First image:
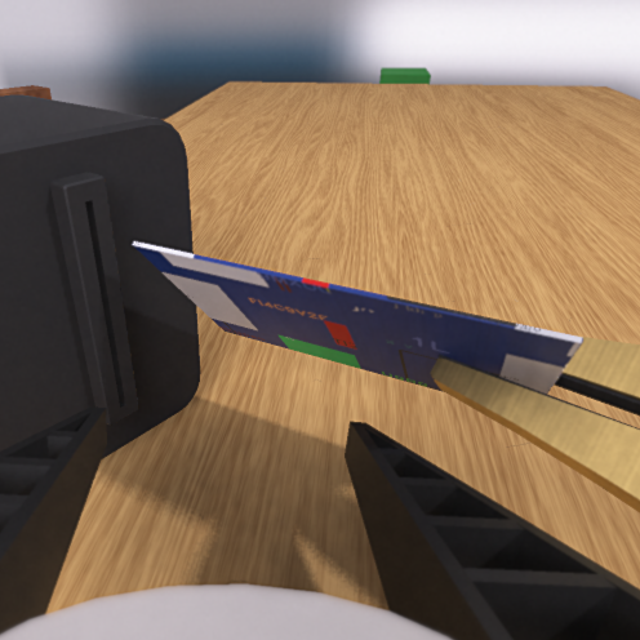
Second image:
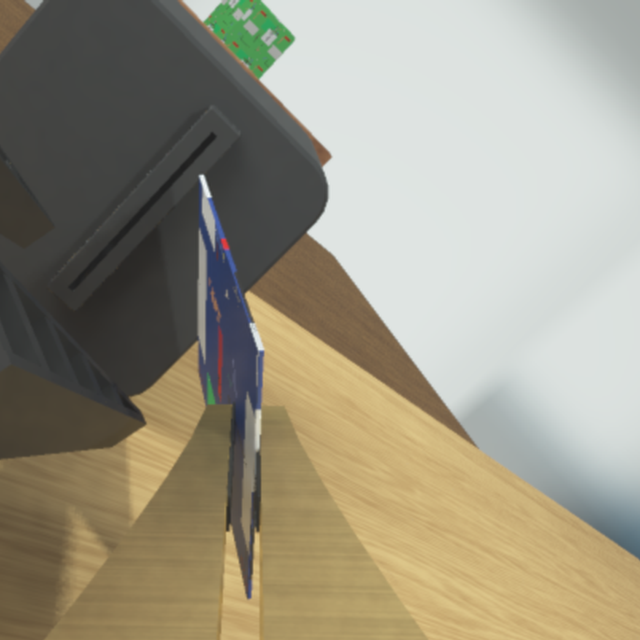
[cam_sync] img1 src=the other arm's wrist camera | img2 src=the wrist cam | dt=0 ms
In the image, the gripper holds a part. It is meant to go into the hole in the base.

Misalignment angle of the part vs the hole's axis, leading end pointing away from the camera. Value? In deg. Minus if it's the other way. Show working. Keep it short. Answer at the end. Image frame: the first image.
If it were straight, the part would be seen about 47° from end-on
It's seen about 58° from end-on
Its rear end leans 58 - 47 = 11° away from the camera, so its leading end points towards the camera
=> -11

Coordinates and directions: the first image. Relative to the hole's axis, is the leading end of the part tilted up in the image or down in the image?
down

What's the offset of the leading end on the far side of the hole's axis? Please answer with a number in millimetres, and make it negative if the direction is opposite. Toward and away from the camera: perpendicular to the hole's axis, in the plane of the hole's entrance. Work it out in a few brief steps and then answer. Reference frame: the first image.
The first image: leading end at (186, 293), hole at (107, 315)
The second image: leading end at (200, 278), hole at (140, 214)
Let g be the gap along the axis, d the offset away from the first image's camera, and s the offset downward in the first image
s ≈ -13.4 mm
In the first image it looks 14.7 mm out along the axis: 0.65 g + 0.76 d + 0.06 s = 14.7
In the second image it looks 20.9 mm across the axis (right is positive): 0.62 d - 0.78 s = 20.9
Solving: g = 4.1 mm, d = 16.9 mm
=> 16.9

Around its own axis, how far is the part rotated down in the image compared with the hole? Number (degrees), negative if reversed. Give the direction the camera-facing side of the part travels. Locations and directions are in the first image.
43
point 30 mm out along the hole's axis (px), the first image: (193, 361)
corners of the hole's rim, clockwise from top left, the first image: (85, 204), (92, 203), (125, 402), (120, 405)
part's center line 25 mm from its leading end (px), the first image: (272, 315)
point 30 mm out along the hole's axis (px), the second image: (123, 242)
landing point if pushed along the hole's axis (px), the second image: (201, 273)
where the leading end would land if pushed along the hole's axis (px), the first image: (175, 288)

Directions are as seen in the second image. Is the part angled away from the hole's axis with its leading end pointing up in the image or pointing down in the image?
up
